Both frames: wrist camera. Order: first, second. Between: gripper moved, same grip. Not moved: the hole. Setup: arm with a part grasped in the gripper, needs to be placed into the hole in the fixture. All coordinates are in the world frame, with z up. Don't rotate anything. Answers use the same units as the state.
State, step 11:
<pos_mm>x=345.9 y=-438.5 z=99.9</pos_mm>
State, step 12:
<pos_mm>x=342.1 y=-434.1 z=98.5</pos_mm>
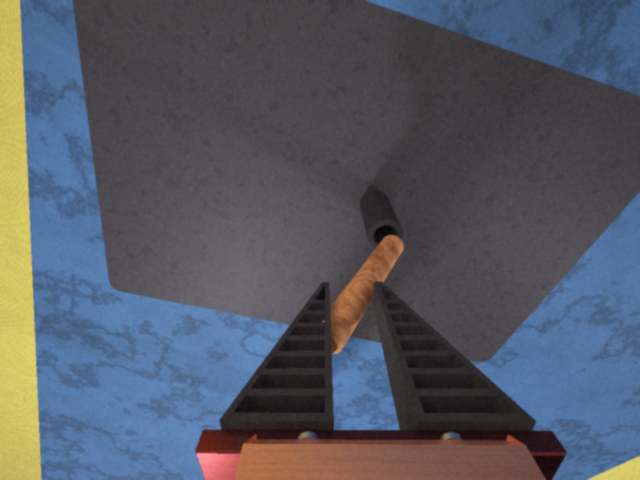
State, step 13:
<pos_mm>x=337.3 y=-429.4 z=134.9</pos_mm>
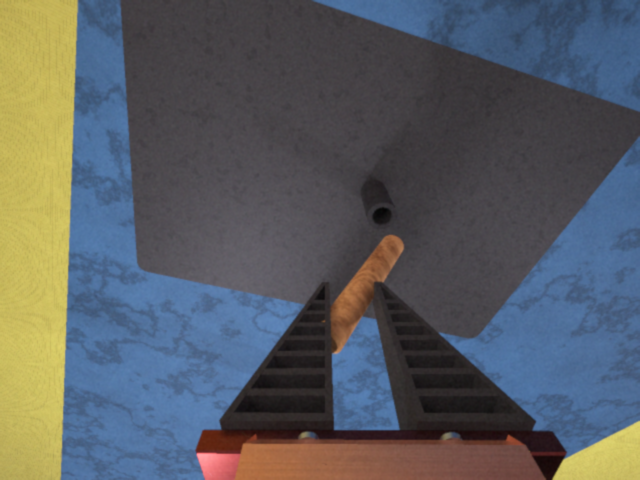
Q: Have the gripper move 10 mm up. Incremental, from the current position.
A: x=0.0 y=0.0 z=10.0
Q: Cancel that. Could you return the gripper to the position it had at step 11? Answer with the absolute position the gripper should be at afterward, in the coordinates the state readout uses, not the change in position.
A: x=345.9 y=-438.5 z=99.9
